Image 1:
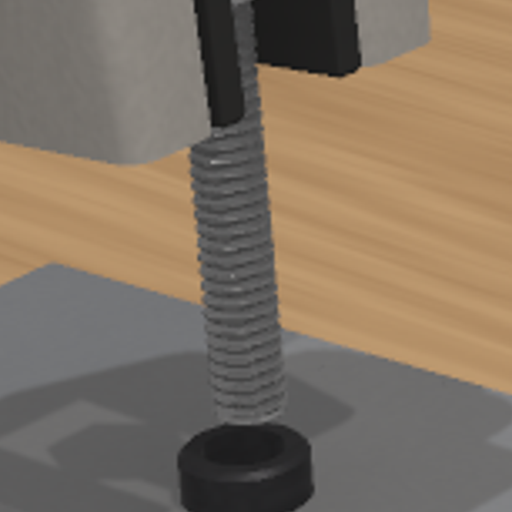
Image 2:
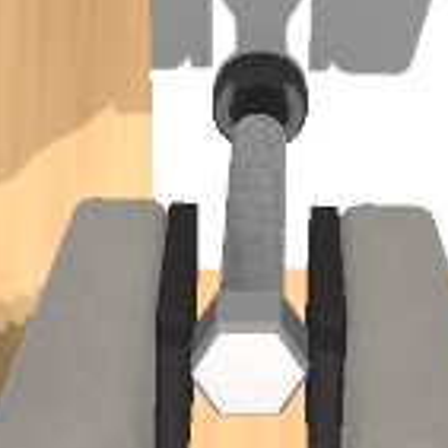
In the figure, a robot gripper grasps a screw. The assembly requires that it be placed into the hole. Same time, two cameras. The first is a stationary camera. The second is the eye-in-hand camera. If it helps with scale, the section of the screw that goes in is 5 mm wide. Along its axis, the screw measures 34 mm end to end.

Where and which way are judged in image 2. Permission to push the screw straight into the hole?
Not yet. Move the screw 1 mm toward the viewer. Then guide it straight in.

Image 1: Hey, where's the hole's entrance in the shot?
(243, 447)

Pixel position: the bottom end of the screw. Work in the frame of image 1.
(250, 410)

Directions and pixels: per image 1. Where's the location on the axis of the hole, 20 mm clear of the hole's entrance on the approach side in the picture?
(218, 161)

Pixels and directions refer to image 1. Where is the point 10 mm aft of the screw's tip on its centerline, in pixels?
(237, 268)

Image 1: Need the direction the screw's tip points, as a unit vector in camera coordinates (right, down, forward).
[0.03, 0.92, 0.40]

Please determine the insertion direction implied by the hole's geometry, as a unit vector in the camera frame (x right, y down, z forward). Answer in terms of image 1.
[0.03, 0.92, 0.39]

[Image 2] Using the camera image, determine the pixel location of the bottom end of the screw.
(258, 137)

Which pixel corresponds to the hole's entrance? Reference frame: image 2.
(259, 111)

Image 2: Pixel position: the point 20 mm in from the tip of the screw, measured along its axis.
(253, 264)

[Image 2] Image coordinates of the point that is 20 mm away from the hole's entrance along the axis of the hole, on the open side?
(256, 233)

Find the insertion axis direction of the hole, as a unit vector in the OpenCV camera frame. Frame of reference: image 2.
[0.00, -0.40, 0.92]

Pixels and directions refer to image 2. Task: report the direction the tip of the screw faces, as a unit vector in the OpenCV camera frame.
[0.01, -0.40, 0.92]

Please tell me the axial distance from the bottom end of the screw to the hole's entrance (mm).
3

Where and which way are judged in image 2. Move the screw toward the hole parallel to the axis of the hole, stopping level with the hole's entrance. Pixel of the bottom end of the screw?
(259, 121)

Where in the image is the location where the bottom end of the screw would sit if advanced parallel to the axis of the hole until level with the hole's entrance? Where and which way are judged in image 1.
(254, 450)
